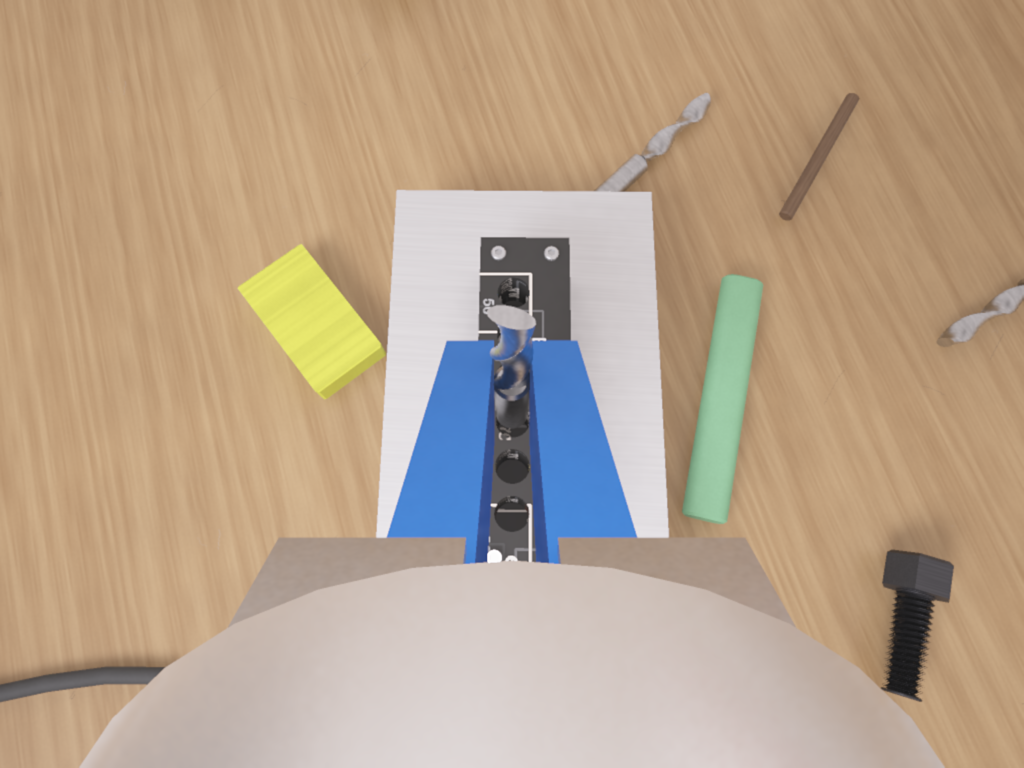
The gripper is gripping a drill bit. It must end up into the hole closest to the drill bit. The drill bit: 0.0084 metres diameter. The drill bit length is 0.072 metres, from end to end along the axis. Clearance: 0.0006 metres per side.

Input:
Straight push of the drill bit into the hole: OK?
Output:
Yes. It's lined up and straight, so guide it straight in.

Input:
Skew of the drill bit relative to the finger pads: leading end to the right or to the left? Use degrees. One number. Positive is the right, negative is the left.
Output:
0.1
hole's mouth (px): (512, 420)
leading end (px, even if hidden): (511, 413)
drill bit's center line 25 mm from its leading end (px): (511, 389)
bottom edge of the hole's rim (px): (512, 437)
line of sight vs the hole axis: 12.3 degrees
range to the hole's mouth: 19.2 cm

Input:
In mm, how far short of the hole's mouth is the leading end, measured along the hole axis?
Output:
Hard to tell when looking along the axis: probably 0 to 20 mm. A look from the side would help.
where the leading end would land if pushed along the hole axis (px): (511, 420)
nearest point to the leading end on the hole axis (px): (512, 413)
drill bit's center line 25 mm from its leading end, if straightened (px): (511, 389)
